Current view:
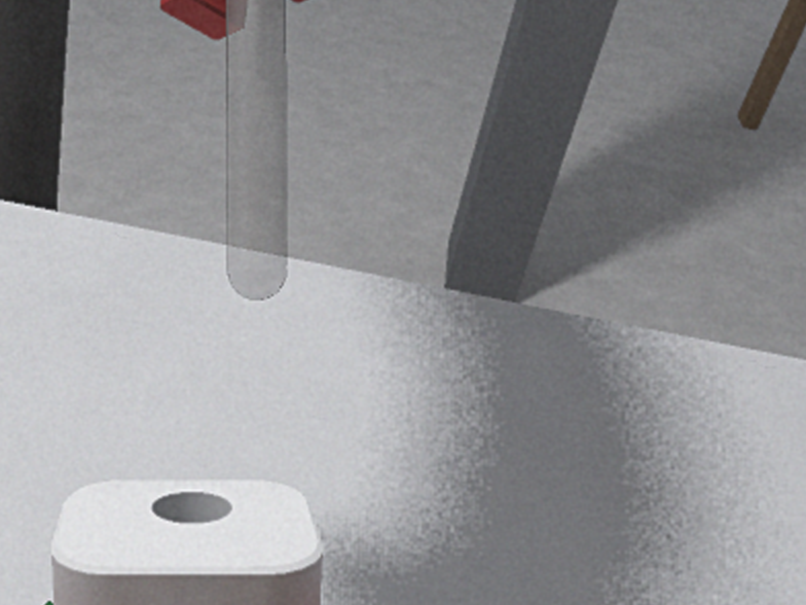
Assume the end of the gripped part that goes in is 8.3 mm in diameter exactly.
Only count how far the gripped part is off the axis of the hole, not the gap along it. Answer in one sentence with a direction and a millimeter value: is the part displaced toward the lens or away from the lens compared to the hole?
It is displaced 9 mm away from the lens.

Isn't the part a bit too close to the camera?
No

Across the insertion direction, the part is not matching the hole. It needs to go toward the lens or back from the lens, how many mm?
Toward the lens, 9 mm.

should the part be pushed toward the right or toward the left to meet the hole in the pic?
toward the left

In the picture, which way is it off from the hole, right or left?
right

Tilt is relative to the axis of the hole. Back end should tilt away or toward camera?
toward

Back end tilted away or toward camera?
away
